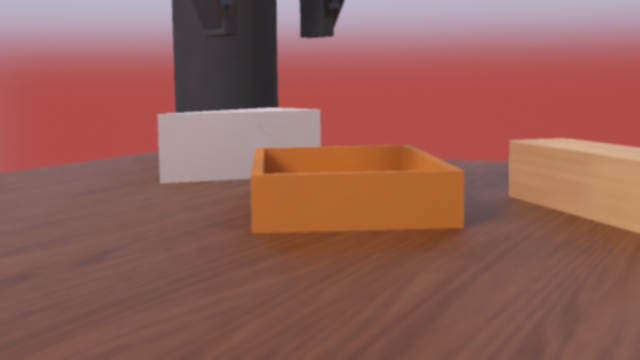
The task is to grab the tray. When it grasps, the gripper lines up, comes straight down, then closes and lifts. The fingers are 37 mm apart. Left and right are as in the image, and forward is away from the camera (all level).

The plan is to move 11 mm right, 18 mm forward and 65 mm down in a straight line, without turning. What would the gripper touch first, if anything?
The tray
